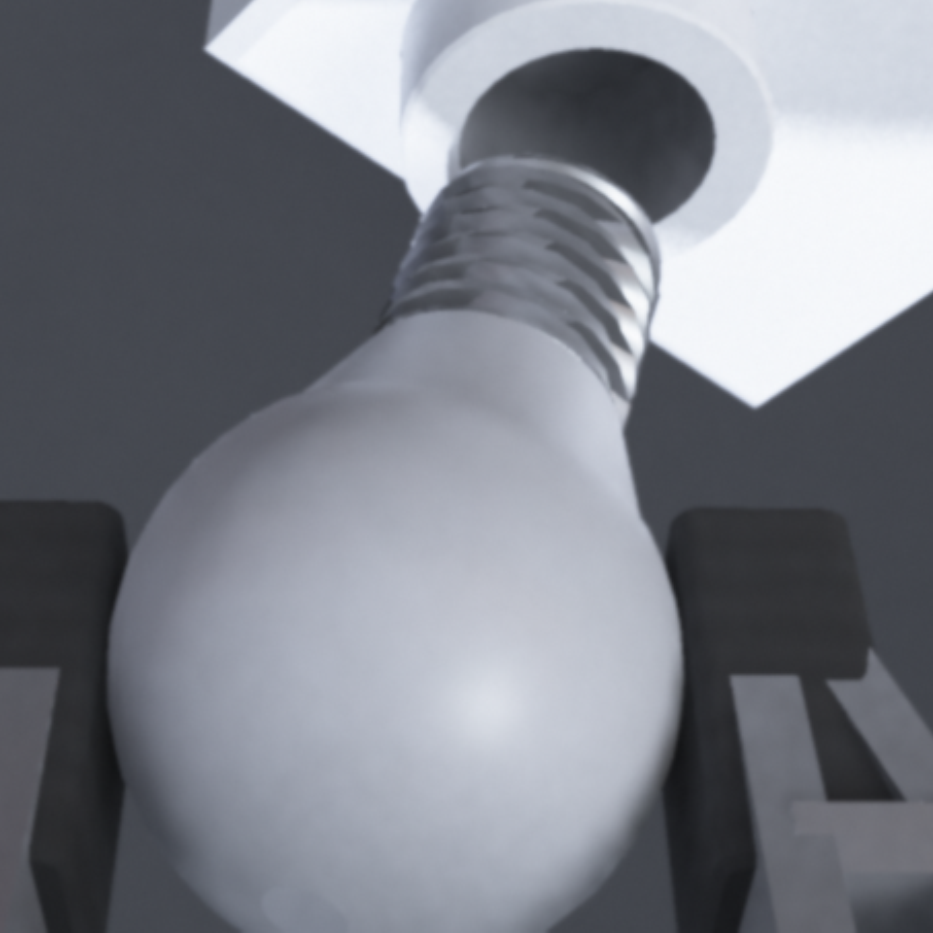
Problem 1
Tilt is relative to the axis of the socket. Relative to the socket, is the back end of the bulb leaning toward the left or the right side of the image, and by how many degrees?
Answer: Toward the left side, 15 degrees

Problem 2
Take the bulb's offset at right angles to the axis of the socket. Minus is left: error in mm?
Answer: -3 mm

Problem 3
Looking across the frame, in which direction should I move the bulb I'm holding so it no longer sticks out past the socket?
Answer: To the right.

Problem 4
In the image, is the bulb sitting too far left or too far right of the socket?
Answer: Left

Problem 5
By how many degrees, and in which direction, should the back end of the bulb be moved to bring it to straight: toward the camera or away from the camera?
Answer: 7°, away from the camera

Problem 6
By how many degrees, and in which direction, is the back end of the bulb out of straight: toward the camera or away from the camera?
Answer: 7°, toward the camera

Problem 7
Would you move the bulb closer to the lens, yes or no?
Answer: Yes

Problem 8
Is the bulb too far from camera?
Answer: Yes

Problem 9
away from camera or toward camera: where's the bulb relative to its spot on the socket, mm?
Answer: away from camera, 3 mm
